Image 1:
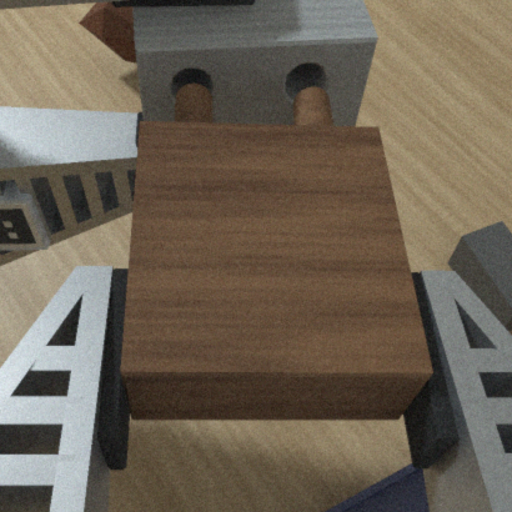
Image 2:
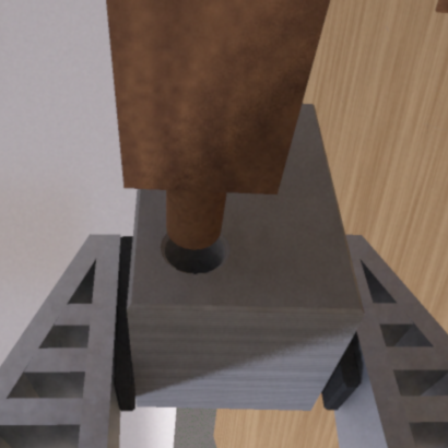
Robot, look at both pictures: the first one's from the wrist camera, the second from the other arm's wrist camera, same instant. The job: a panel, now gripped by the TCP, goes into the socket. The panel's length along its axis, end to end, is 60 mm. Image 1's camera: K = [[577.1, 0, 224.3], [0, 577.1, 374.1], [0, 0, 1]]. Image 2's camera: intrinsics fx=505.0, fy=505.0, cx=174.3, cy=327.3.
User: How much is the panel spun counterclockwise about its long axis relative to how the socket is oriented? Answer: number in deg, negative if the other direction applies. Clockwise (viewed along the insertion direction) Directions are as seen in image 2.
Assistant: -1

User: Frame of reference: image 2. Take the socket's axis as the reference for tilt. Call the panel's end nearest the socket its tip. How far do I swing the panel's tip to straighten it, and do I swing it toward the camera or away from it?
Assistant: 5°, toward the camera

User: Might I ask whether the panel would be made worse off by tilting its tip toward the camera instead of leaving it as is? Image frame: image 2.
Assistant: No

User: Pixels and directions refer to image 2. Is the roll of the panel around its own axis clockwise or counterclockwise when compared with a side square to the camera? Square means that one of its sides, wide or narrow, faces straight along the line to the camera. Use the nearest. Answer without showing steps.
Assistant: counterclockwise
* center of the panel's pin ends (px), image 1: [252, 99]
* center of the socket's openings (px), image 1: [249, 87]
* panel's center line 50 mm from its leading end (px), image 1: [268, 333]
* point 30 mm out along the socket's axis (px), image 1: [273, 206]
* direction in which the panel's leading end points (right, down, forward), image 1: [-0.02, -0.88, 0.48]
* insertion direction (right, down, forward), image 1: [-0.11, -0.87, 0.48]
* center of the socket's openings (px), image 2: [194, 191]
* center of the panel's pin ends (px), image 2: [195, 168]
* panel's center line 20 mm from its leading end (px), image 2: [206, 10]
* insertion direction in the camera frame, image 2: [-0.02, 0.56, 0.83]
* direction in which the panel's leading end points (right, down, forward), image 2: [-0.02, 0.49, 0.87]
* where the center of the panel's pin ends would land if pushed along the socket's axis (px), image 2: [193, 190]
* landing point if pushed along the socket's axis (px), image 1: [249, 86]

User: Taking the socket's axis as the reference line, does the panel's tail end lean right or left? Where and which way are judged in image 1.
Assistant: left

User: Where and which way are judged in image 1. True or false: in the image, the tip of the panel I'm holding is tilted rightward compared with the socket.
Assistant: True
